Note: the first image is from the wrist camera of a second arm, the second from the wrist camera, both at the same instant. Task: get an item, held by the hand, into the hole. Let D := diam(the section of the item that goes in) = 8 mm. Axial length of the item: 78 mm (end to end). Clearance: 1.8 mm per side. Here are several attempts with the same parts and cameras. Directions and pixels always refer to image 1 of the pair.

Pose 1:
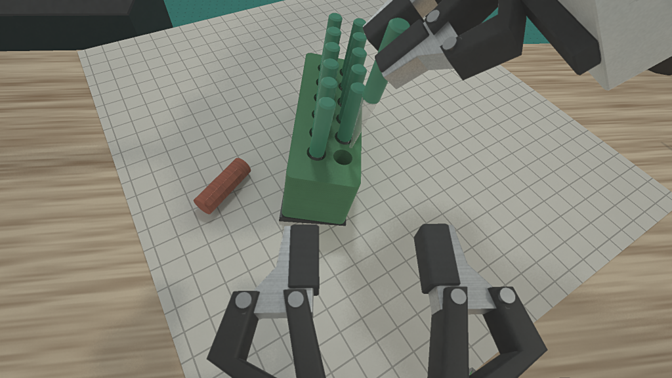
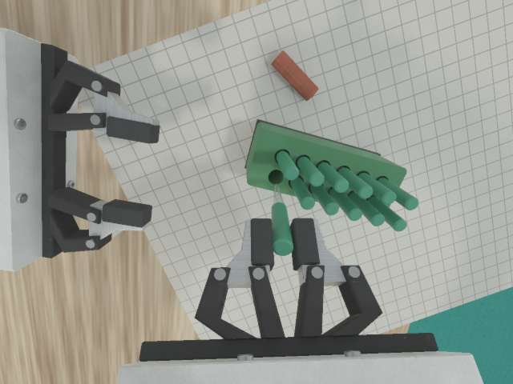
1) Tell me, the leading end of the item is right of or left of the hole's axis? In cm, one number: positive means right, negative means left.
+0.24
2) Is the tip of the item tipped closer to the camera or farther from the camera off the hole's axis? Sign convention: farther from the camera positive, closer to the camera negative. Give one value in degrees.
+3.9
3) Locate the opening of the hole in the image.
[342, 157]
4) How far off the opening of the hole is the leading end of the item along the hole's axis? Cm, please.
0.98 cm

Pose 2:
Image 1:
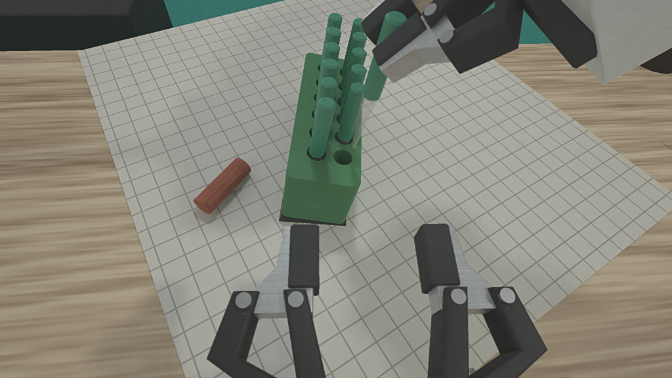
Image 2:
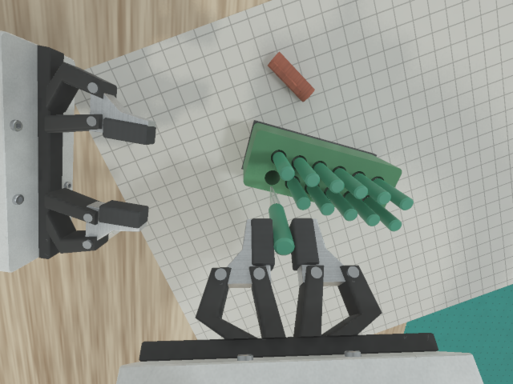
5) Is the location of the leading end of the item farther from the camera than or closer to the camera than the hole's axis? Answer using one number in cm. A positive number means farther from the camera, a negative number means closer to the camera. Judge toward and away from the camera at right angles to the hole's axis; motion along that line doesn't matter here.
-0.01
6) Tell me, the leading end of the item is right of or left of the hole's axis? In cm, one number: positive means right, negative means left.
+0.39
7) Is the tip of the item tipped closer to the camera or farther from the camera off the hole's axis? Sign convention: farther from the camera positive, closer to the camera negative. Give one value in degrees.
+2.3
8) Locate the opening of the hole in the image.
[342, 157]
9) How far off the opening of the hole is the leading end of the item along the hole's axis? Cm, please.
1.09 cm

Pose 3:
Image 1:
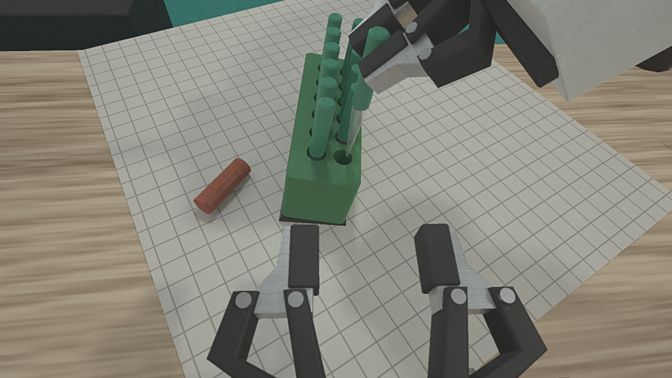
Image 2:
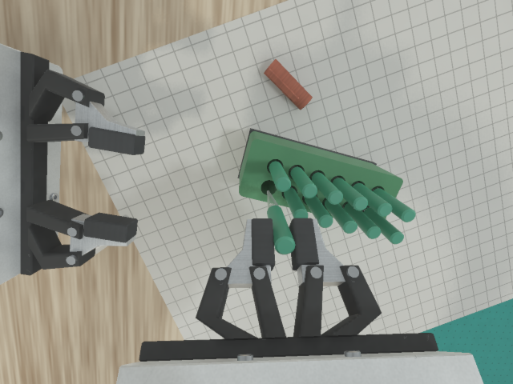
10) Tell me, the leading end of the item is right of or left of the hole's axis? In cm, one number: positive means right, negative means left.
+0.20
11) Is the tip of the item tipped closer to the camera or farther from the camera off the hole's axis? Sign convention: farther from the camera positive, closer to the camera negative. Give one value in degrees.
+1.2
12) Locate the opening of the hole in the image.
[342, 157]
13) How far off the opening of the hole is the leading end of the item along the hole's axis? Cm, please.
0.24 cm

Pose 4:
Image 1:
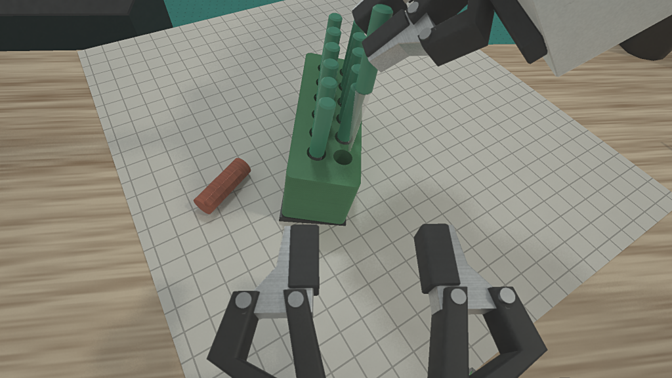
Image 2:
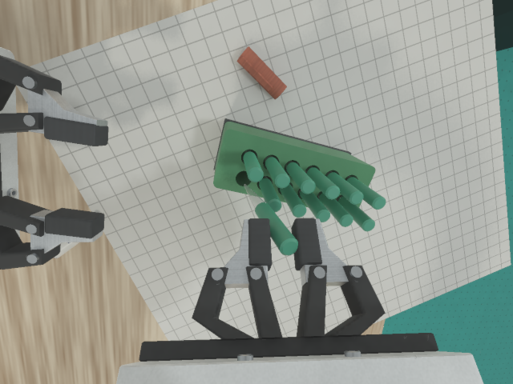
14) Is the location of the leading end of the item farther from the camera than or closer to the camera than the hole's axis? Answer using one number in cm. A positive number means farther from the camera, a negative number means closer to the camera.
+0.15
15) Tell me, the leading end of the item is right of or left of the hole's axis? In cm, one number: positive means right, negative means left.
+0.23
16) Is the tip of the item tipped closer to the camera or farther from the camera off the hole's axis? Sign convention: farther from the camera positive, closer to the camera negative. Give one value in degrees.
-9.4
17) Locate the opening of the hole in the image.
[342, 157]
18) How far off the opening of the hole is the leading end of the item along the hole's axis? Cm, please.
0.53 cm
